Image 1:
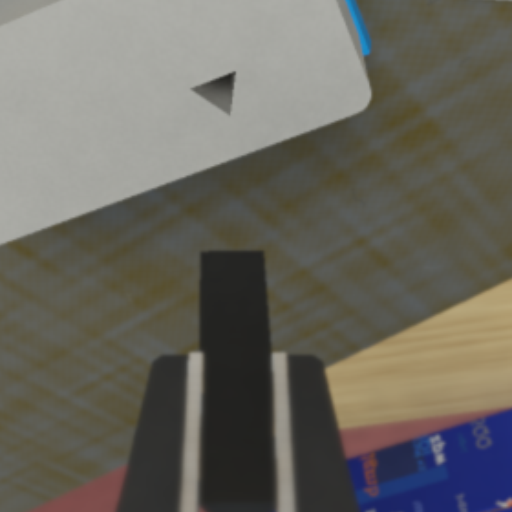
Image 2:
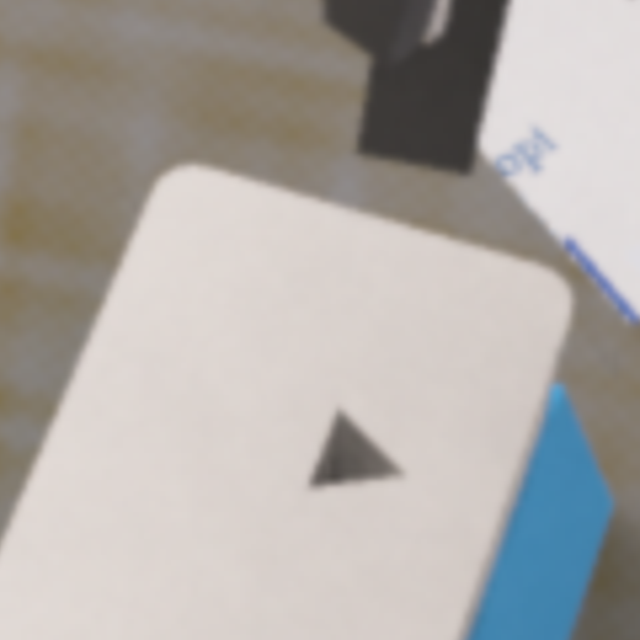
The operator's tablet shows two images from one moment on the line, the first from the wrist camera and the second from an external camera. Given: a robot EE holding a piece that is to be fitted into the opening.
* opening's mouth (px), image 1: (218, 92)
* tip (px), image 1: (232, 265)
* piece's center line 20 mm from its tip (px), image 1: (236, 387)
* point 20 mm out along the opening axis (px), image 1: (214, 159)
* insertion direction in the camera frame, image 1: [0.01, -0.58, 0.82]
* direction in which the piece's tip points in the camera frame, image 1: [-0.02, -0.58, 0.81]
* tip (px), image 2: (418, 139)
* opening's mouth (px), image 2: (350, 456)
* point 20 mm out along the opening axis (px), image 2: (367, 336)
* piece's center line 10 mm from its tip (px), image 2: (436, 52)
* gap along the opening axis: 43.9 mm
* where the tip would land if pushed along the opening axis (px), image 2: (374, 434)
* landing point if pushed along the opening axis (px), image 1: (236, 92)
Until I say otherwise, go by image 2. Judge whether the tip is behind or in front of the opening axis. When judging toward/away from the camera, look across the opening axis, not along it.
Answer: behind
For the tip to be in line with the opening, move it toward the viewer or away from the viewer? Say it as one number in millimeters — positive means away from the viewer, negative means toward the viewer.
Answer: -2.2
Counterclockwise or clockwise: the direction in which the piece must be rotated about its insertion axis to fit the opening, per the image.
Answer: counterclockwise
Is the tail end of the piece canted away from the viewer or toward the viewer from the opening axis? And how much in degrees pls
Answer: 1 degree away
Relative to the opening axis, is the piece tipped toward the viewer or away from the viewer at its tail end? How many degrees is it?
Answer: 1 degree away
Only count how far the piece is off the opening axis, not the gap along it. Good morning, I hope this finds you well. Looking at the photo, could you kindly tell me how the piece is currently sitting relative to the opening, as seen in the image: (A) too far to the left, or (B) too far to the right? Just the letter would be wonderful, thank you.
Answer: B
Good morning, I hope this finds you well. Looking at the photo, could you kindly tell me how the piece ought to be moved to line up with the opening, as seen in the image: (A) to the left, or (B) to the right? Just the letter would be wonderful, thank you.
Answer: A
